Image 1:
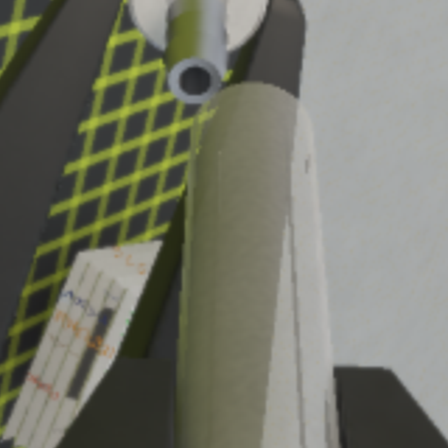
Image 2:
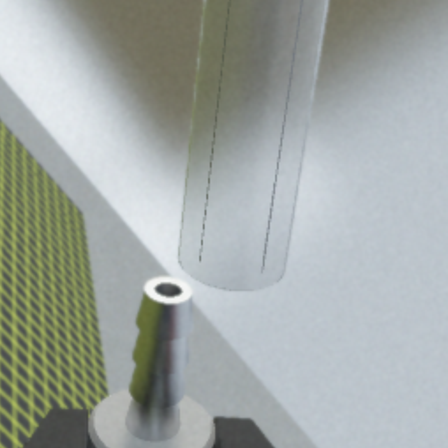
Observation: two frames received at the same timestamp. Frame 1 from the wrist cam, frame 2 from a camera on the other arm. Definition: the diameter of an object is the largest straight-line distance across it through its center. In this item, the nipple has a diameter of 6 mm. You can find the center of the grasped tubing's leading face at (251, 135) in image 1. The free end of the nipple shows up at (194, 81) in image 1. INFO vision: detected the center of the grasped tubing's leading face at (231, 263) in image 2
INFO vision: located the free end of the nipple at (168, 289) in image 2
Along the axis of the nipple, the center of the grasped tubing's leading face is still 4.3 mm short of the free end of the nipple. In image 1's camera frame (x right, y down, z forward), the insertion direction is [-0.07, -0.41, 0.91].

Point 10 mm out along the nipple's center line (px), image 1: (193, 137)
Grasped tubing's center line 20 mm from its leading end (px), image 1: (253, 265)
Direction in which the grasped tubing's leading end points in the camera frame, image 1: [-0.06, -0.40, 0.91]
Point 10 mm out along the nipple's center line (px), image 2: (178, 202)
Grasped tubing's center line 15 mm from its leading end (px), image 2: (249, 123)
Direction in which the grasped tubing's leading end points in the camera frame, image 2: [-0.10, 0.90, 0.43]
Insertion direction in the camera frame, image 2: [-0.12, 0.89, 0.43]
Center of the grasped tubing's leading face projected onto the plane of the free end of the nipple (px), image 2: (226, 300)
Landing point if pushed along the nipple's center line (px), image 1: (251, 111)
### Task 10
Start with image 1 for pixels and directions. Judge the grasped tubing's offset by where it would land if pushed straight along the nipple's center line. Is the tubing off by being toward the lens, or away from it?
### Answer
Away from the lens, 3.1 mm.
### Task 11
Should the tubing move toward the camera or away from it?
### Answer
toward
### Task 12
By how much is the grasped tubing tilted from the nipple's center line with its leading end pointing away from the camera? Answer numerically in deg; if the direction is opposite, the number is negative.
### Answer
1
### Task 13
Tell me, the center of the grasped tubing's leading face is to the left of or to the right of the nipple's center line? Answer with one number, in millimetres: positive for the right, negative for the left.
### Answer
5.0
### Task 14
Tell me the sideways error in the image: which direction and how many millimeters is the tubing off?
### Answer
Right, 5.0 mm
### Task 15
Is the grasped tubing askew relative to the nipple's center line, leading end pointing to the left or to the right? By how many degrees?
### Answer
1° right
